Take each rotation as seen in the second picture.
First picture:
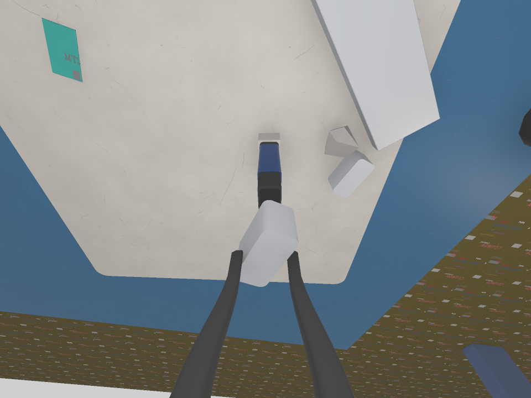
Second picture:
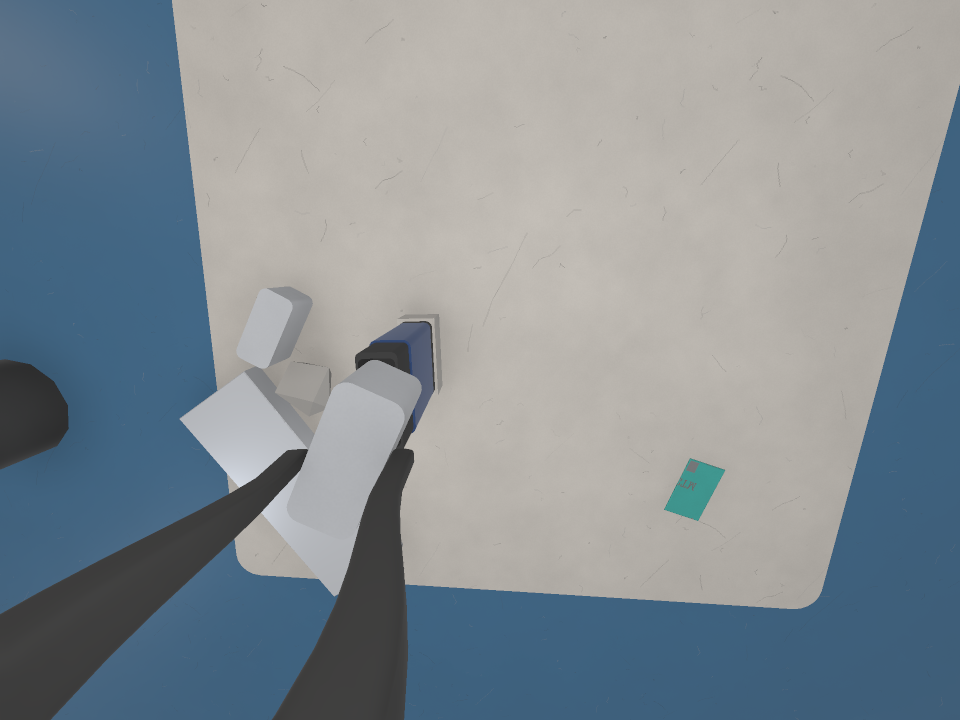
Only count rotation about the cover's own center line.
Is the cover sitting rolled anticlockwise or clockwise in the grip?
clockwise
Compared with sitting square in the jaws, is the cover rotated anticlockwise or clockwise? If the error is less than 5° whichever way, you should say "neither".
clockwise
